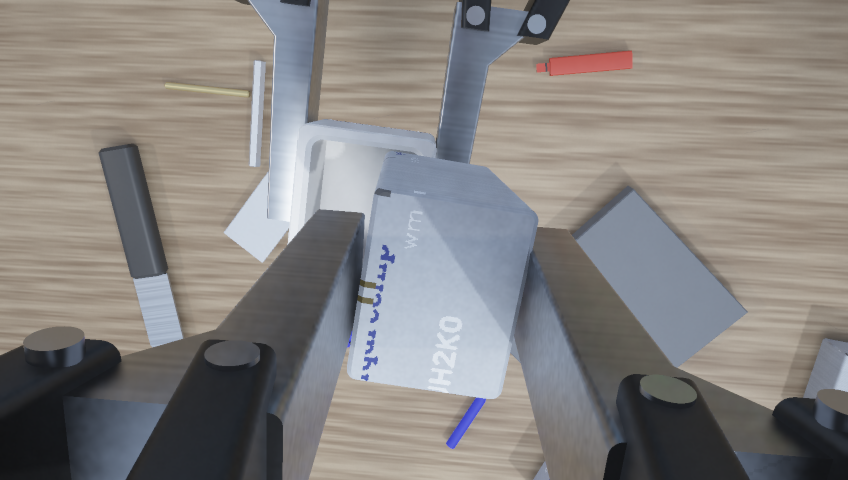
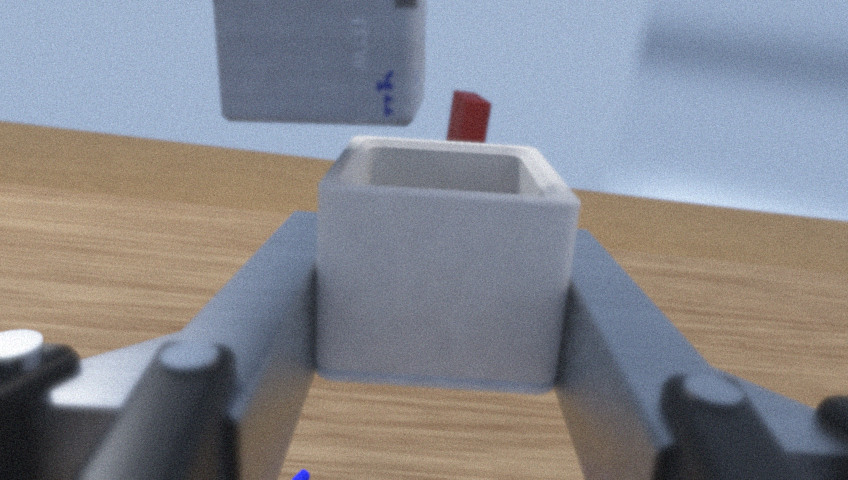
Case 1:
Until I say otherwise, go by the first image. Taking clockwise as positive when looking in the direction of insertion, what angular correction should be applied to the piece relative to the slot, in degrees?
-2°
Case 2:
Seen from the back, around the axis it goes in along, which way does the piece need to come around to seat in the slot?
Counterclockwise
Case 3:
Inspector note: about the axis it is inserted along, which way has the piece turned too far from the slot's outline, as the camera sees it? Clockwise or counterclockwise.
clockwise
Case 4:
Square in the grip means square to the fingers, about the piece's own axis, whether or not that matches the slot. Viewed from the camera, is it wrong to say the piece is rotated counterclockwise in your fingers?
Yes
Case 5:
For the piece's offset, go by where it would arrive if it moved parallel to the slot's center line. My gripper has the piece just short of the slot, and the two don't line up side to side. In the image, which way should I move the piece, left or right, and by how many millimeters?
Left, 17.1 mm
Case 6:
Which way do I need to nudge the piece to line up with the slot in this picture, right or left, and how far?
Left, 17.1 mm
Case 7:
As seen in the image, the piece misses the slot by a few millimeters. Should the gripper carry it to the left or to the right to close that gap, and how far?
To the left, 17.1 mm
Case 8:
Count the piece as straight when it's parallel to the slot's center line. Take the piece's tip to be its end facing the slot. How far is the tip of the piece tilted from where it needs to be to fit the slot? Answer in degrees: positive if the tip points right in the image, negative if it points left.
-2°
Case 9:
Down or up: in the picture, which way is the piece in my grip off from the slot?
down
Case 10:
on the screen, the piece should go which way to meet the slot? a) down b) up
b
